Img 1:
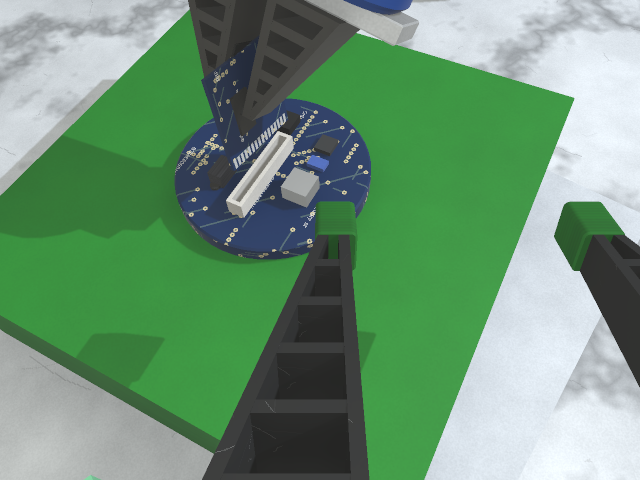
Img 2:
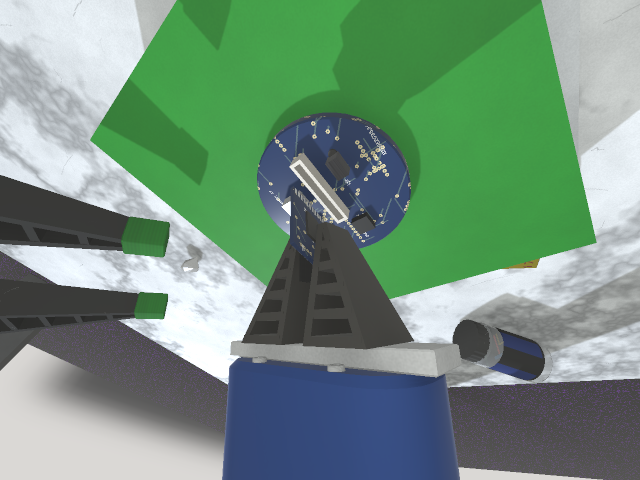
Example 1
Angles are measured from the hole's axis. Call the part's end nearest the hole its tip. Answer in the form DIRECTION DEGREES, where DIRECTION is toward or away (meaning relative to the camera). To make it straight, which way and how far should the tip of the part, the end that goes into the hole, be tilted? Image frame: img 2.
toward 4
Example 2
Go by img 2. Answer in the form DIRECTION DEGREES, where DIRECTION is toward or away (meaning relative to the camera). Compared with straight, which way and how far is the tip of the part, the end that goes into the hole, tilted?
away 4
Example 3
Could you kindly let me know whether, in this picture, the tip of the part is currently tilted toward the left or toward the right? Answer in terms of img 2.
The tip is tilted toward the left.
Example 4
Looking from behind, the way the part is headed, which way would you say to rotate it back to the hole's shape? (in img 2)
Counterclockwise.
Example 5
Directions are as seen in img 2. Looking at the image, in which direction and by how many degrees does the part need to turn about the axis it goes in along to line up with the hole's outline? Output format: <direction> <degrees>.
counterclockwise 3
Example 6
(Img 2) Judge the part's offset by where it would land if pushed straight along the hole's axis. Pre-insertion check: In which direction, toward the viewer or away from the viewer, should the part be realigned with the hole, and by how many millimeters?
Toward the viewer, 1.9 mm
